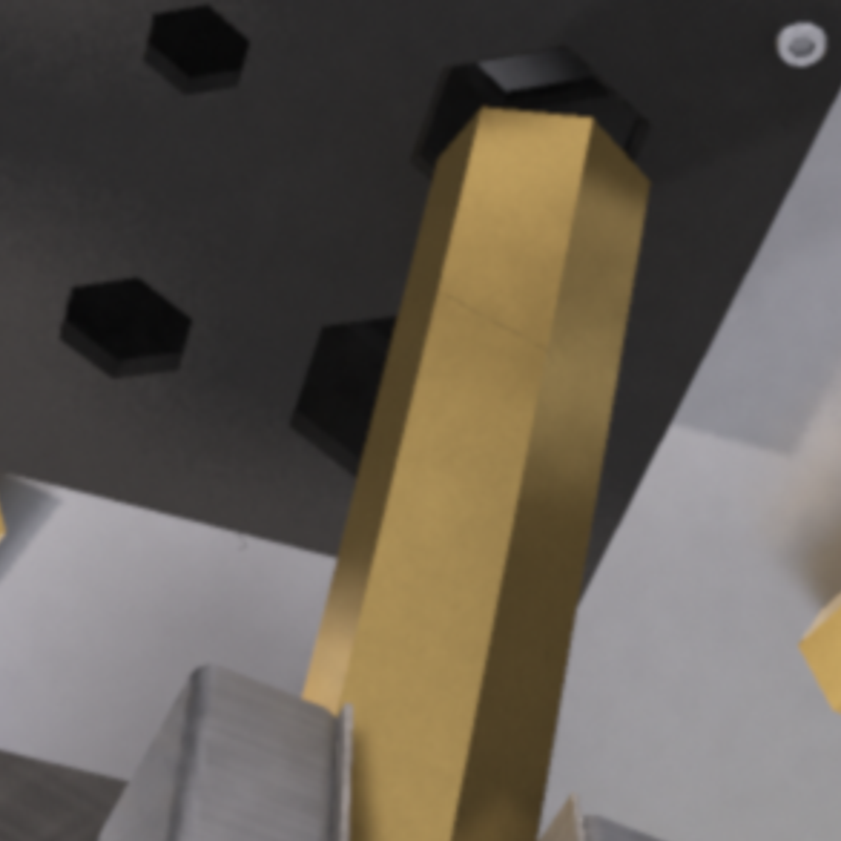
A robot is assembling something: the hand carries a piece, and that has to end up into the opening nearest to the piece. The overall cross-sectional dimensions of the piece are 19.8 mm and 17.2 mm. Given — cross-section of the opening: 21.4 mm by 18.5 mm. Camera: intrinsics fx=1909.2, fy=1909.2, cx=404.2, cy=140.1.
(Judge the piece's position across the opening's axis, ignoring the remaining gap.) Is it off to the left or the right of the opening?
right
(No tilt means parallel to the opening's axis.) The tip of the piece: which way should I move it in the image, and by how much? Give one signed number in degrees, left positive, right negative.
7°
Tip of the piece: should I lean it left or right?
Left.
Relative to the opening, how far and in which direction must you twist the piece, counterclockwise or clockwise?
Twist it 10° counterclockwise.
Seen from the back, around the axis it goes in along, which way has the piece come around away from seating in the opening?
Clockwise
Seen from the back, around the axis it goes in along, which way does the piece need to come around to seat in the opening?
Counterclockwise
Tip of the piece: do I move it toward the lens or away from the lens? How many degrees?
Away from the lens, 18°
